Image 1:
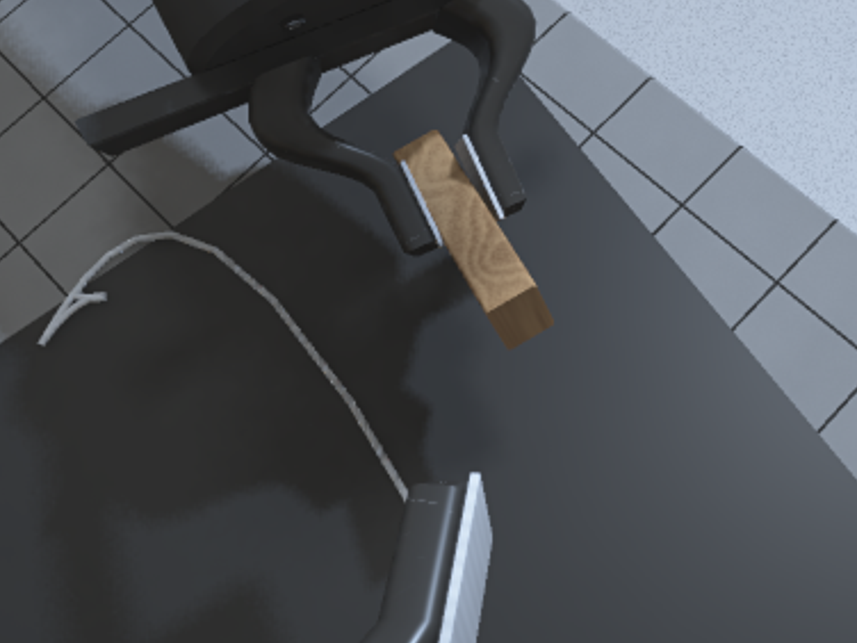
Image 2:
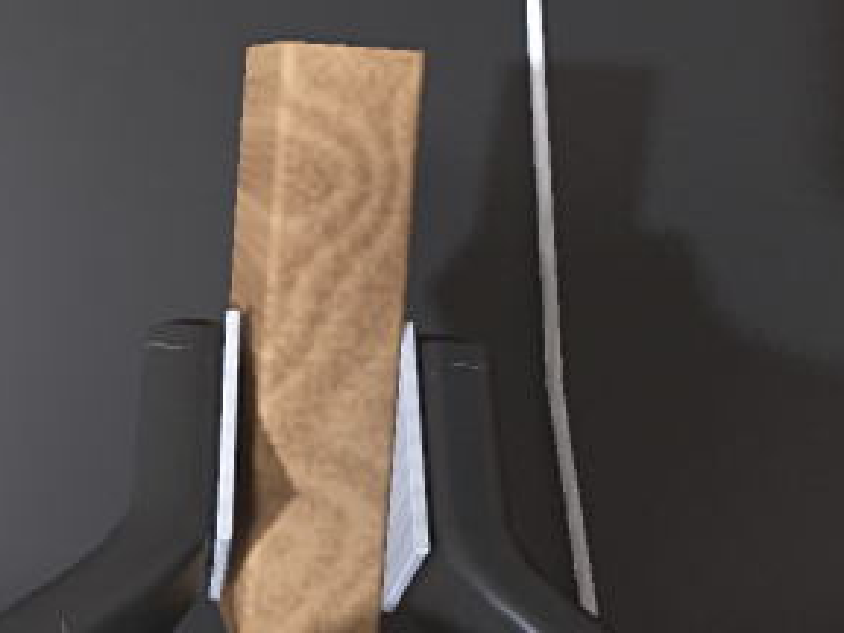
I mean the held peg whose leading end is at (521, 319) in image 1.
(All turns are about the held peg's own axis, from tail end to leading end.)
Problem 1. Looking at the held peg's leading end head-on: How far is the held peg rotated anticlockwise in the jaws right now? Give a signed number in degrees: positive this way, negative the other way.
9

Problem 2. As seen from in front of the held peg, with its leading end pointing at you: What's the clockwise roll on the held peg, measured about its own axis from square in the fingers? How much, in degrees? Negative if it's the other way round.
-9
